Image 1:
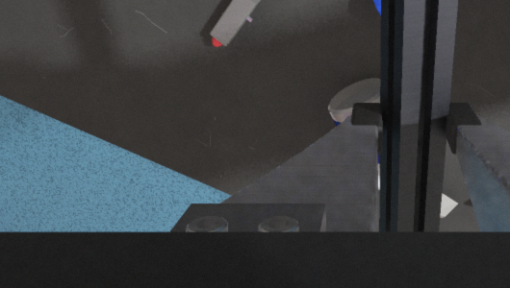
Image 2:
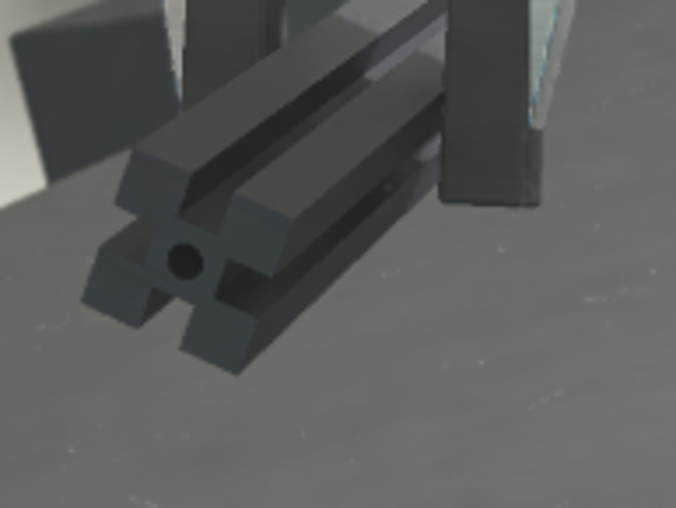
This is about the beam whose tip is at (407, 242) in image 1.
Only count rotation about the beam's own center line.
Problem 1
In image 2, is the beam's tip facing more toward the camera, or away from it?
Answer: toward
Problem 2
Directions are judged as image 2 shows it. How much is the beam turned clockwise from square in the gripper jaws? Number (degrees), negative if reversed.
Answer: 22
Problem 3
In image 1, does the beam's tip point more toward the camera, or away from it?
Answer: away
